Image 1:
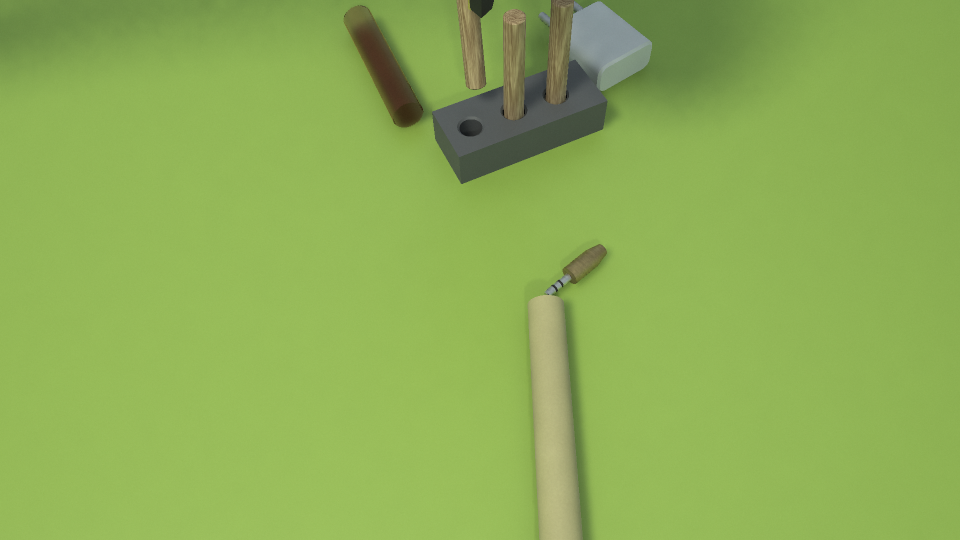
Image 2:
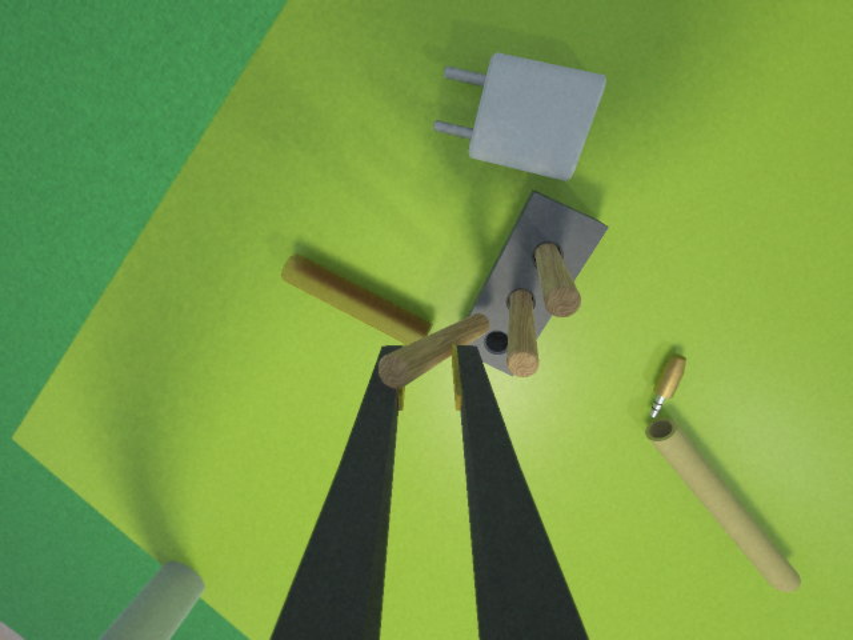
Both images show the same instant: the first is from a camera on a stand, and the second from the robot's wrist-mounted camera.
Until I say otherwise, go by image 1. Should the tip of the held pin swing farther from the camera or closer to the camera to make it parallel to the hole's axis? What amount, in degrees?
18° farther
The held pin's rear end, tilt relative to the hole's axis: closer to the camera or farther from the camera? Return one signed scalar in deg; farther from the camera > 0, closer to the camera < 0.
+18
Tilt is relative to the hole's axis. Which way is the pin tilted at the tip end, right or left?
Right
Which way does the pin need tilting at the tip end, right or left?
Left
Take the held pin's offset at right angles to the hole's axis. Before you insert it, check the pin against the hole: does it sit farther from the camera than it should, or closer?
Farther
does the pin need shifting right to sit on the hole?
no
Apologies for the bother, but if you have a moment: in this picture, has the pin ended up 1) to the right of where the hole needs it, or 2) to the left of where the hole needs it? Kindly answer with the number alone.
1
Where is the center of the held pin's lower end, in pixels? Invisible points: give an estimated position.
[476, 85]
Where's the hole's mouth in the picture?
[470, 126]
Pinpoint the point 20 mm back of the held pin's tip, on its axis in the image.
[472, 45]
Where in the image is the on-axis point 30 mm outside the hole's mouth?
[467, 78]
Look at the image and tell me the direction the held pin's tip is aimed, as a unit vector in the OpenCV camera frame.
[0.09, 0.77, 0.64]
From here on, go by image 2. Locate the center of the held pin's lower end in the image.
[479, 324]
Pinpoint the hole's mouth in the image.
[497, 342]
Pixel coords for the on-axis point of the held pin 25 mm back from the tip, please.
[456, 336]
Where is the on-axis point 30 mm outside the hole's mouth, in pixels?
[493, 376]
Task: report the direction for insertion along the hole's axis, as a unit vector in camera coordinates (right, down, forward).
[0.22, -0.37, 0.90]
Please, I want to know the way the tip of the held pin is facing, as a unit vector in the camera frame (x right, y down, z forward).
[0.45, -0.16, 0.88]
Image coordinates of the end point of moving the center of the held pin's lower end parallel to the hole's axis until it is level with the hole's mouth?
[481, 314]
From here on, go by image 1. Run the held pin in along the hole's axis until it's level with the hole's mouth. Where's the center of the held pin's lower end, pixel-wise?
[477, 102]
